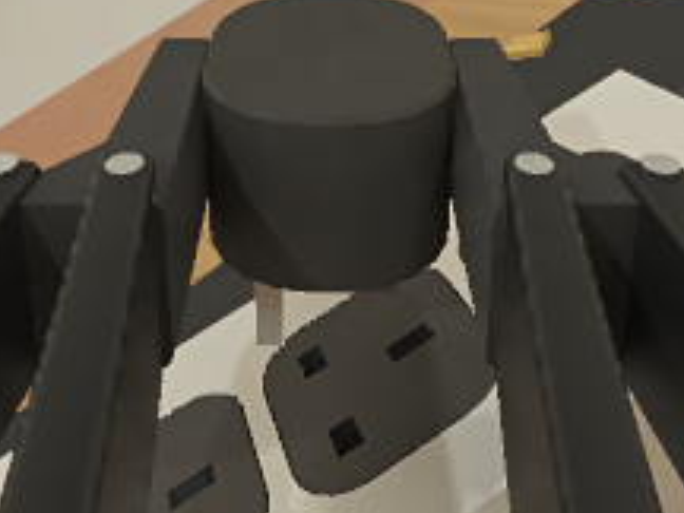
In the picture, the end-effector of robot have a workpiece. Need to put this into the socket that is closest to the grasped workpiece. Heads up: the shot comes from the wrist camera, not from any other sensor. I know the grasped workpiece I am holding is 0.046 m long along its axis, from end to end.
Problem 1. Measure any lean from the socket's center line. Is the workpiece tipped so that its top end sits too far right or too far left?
right
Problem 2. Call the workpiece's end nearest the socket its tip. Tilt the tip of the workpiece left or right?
Right
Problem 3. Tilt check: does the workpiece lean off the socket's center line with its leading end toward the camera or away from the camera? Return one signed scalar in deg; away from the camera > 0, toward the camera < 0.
12
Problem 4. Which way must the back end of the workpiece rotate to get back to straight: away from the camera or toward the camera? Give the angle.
Away from the camera, 12°
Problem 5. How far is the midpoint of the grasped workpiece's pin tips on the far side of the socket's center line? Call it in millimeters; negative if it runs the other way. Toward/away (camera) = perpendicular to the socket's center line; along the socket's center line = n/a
1.1
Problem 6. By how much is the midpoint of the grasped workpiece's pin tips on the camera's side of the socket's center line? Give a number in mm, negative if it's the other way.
-1.1
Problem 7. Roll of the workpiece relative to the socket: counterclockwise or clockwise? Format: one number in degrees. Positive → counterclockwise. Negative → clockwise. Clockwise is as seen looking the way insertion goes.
-18
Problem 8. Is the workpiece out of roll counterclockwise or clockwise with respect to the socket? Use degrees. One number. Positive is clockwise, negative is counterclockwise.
18
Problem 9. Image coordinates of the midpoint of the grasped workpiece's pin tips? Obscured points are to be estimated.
(329, 286)
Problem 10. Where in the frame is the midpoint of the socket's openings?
(374, 365)
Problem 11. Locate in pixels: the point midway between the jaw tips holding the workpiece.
(329, 104)
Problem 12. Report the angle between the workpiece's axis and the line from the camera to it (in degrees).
51 degrees
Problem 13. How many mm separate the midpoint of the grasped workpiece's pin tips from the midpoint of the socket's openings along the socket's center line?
17.0 mm
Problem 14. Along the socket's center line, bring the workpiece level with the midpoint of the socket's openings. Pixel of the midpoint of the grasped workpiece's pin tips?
(371, 363)
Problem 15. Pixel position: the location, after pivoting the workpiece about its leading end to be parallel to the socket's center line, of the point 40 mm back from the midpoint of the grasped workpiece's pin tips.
(223, 94)
